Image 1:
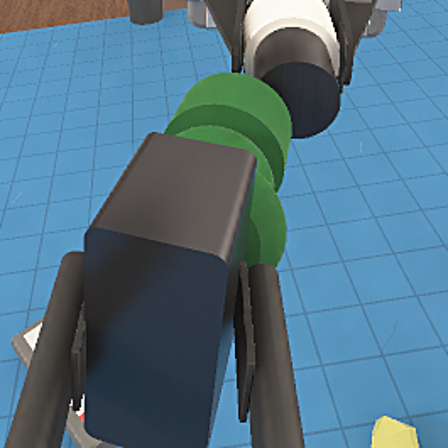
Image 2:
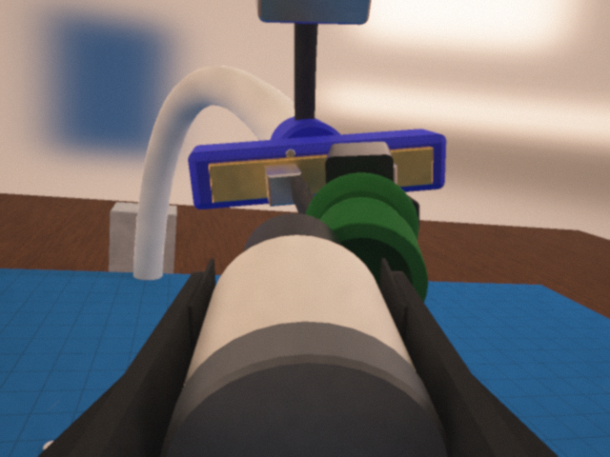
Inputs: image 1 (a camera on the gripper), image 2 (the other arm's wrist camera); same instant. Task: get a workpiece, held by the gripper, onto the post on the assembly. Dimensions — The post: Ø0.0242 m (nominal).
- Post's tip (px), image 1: (296, 101)
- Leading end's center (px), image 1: (234, 124)
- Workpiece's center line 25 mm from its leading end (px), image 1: (216, 173)
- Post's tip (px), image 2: (293, 262)
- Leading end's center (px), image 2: (361, 284)
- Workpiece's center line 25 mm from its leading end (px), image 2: (360, 249)
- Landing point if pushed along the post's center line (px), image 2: (363, 288)
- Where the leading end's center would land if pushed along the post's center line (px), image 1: (234, 120)

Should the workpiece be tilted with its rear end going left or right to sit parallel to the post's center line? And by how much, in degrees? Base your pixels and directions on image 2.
8° left

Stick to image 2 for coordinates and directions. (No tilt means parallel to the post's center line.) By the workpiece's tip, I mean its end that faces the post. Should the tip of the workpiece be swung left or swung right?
It should be swung right.

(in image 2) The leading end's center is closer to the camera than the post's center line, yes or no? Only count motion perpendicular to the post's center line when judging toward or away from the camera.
No

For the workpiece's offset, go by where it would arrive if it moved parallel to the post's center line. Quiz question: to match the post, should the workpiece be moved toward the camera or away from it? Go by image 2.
Toward it
